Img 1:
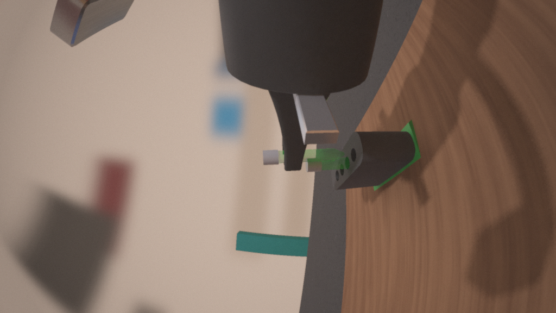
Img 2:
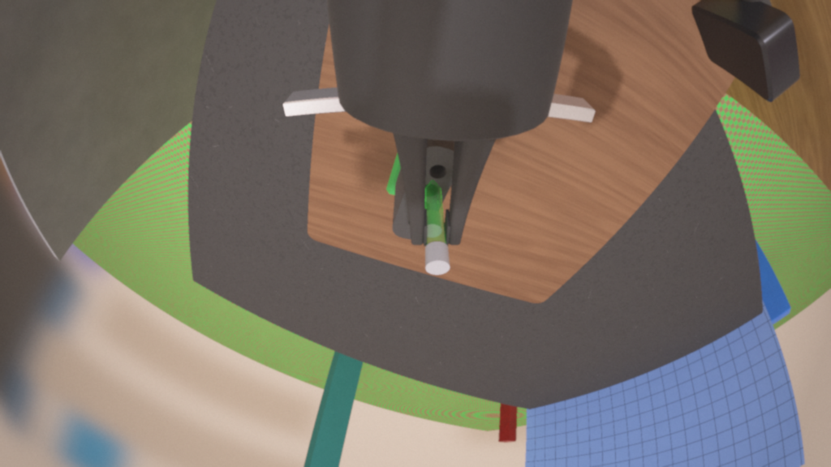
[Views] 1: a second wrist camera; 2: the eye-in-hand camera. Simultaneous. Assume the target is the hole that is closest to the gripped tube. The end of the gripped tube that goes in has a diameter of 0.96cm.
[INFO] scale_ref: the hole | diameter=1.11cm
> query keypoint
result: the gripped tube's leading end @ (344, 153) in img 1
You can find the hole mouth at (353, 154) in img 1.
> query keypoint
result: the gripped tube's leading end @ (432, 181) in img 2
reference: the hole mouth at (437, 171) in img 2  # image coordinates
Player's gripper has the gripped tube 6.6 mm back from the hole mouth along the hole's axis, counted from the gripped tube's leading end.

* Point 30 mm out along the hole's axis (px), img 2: (440, 204)
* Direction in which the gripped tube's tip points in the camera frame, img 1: [1.00, -0.05, 0.04]
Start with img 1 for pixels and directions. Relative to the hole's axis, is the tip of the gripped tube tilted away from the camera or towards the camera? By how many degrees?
0 degrees
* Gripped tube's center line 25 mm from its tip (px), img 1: (314, 155)
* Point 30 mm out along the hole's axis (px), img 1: (317, 156)
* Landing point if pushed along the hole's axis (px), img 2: (432, 174)
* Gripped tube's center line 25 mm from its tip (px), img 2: (434, 209)
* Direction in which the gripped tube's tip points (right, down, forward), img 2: [0.00, -0.75, 0.66]
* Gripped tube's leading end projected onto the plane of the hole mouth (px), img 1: (351, 153)
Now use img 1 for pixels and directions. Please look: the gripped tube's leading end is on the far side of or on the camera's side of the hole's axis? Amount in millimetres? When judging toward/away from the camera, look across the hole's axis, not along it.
4.1 mm to the far side
